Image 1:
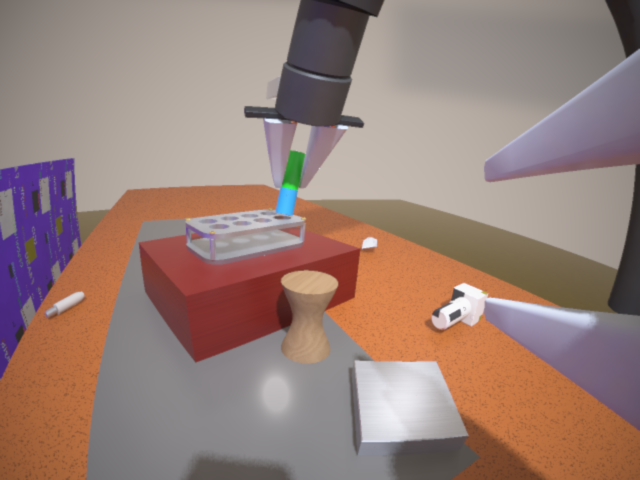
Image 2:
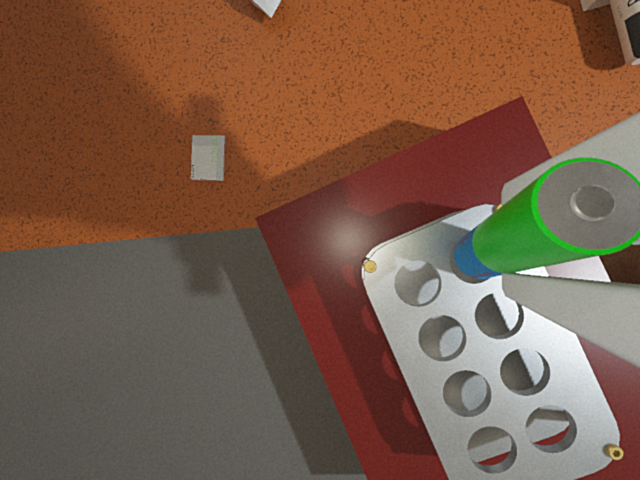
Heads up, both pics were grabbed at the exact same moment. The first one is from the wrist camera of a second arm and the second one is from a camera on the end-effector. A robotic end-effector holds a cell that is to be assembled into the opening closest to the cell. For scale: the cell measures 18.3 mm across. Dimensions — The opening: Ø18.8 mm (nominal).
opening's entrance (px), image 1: (281, 217)
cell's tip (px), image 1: (284, 214)
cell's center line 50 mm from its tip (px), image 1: (294, 166)
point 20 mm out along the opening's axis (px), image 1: (282, 198)
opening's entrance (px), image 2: (474, 260)
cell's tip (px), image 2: (478, 255)
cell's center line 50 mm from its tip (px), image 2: (546, 224)
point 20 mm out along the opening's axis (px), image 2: (498, 264)
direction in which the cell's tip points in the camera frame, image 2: [0.20, 0.19, 0.96]
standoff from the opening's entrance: 4 mm
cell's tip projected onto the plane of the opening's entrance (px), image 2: (474, 254)
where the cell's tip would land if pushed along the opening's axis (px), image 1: (283, 217)
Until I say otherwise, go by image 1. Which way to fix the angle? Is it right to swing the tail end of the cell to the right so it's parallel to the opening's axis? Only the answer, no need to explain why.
no
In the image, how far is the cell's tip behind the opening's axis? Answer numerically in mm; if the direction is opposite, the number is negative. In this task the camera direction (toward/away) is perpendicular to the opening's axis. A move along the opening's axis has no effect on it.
0
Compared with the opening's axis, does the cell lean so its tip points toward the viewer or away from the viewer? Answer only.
toward
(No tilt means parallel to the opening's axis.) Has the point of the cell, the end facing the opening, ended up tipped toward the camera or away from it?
Toward the camera
